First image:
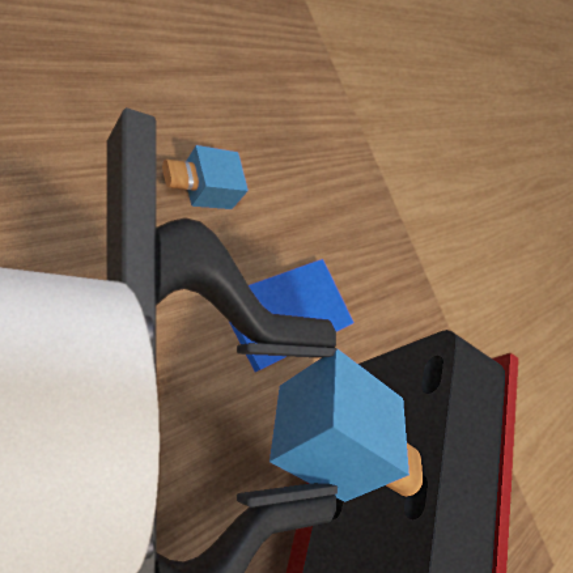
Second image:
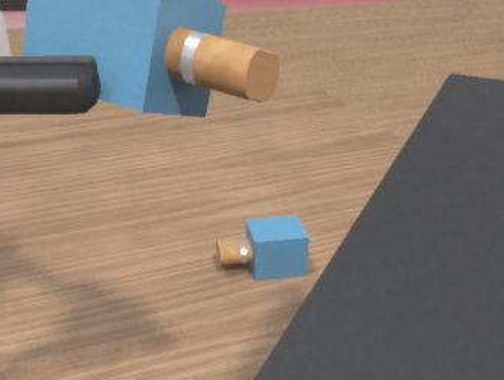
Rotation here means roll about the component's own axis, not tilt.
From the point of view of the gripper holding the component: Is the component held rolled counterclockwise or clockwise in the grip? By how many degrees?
Counterclockwise, 29.6 degrees
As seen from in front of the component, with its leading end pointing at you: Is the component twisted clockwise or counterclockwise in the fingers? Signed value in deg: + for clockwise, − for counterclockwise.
29.6
